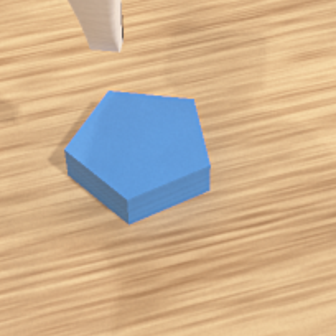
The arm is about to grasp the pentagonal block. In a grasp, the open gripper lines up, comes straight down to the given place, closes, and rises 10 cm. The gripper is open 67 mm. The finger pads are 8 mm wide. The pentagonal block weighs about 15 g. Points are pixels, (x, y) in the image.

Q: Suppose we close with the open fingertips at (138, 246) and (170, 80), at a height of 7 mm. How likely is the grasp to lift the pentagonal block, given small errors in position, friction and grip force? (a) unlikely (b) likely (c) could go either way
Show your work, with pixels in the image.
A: Way in: clear.
The fingers overlap it by 5 mm from their tips.
Width at the pads: 41 mm
Once gripped, the pads press on it about 20° from head-on.
Weight: about 15 g
Center of mass: (141, 152), 5 mm horizontally from the middle of where it's gripped
The pads can hold that.
Answer: b
